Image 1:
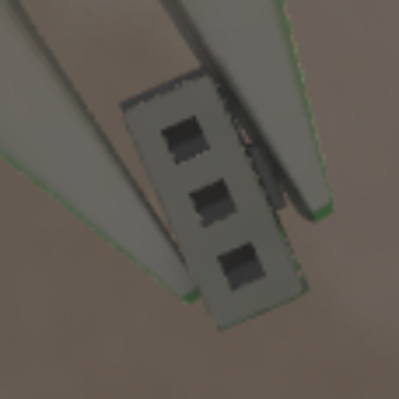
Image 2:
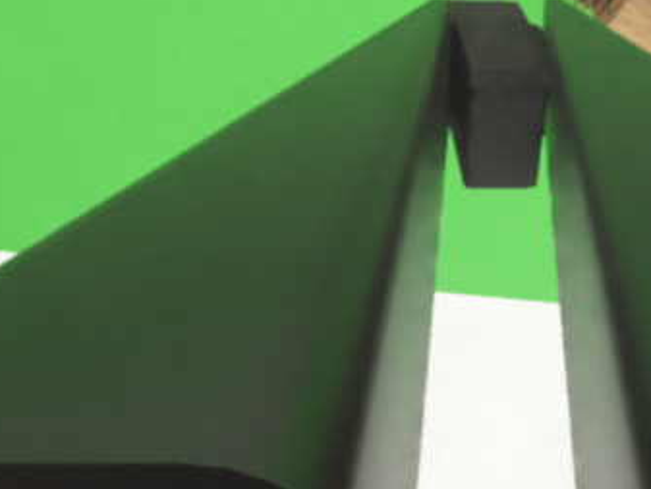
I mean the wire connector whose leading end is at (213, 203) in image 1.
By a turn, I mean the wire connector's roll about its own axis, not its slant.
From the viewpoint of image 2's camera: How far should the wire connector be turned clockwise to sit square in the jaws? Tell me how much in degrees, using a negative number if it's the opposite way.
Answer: +9.1

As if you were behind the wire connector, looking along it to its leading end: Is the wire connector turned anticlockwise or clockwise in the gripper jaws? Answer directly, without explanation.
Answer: Anticlockwise

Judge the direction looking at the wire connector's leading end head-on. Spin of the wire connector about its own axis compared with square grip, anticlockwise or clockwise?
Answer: Clockwise

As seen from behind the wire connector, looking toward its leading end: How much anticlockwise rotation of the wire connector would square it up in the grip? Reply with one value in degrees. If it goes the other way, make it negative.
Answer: -9.1
